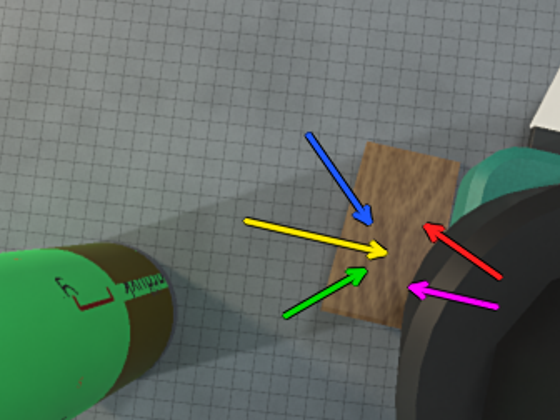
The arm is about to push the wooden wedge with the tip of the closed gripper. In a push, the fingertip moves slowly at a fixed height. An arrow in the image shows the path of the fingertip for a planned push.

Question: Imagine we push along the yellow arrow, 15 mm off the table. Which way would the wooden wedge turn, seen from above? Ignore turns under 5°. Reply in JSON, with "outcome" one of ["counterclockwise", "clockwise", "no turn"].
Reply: {"outcome": "no turn"}
